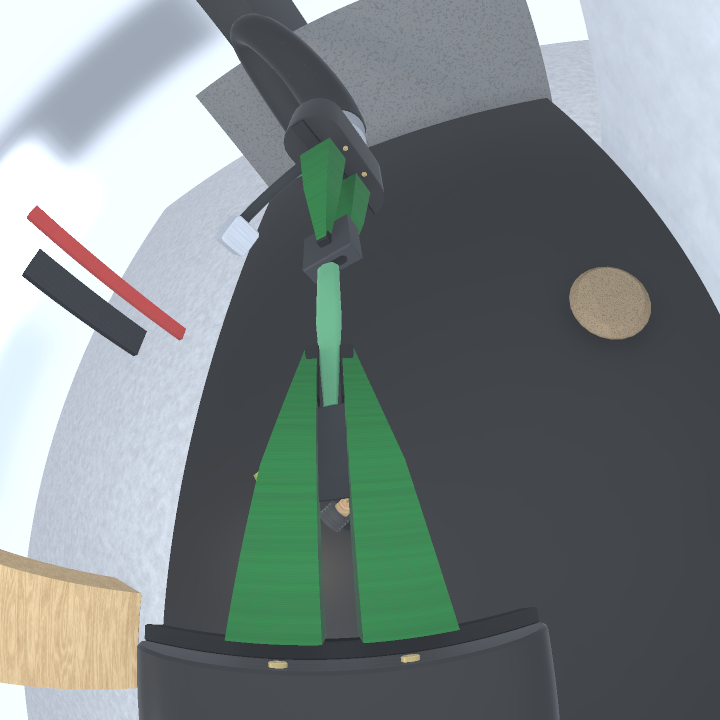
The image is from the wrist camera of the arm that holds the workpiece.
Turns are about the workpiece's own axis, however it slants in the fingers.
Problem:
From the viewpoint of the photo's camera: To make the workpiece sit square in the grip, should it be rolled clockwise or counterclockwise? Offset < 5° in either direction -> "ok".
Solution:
clockwise
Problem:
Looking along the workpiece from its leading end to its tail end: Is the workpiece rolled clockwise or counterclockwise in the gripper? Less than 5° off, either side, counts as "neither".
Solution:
clockwise
